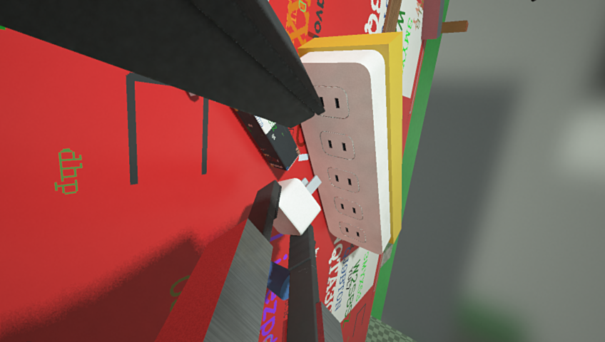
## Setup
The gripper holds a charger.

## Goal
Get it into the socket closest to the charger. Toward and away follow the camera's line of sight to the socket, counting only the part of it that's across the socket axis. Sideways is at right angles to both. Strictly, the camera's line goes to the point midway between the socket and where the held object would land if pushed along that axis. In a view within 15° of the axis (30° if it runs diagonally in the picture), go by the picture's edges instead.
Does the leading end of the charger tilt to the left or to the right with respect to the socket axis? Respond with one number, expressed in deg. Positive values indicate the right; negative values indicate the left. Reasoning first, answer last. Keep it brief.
Leading end at [312, 179]
30 mm back along its center line: [286, 209]
If it were straight, that would be at [286, 209]
The difference has a component of 0.1 px to the left
At about 1.57 px/mm, that's 0.1 / 1.57 = 0.1 mm
Its back end leans asin(0.1 / 30) = 0° that way
Answer: 0

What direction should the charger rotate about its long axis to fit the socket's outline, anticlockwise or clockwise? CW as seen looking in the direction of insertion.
clockwise

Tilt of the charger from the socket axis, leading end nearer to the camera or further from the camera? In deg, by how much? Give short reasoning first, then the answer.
If it were straight, the charger would be seen about 57° from end-on
It's seen about 57° from end-on
Its back end leans 57 - 57 = 0°
Answer: 0°

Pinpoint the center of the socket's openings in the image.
[337, 145]

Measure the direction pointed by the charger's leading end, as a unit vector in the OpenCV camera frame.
[0.57, -0.61, 0.55]

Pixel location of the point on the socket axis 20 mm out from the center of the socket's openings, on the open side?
[323, 160]

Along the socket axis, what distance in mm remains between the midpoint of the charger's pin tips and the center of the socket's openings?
40.2 mm

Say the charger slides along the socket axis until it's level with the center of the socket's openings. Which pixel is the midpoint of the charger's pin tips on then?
[341, 147]
